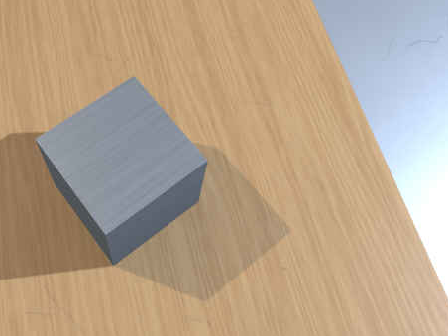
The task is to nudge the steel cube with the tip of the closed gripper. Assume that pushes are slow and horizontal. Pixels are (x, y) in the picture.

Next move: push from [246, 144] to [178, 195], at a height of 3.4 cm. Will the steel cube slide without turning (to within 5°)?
No.
